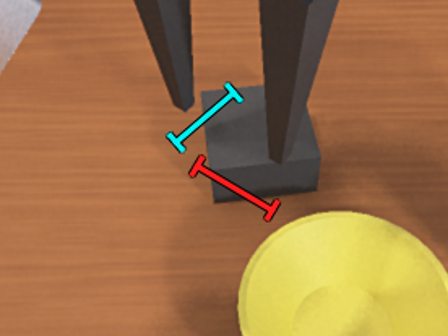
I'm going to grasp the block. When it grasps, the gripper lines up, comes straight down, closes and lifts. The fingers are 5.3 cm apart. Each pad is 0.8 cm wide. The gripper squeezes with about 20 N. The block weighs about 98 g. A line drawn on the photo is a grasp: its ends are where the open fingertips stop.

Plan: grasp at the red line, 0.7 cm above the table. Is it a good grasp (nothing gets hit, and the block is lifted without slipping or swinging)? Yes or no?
No
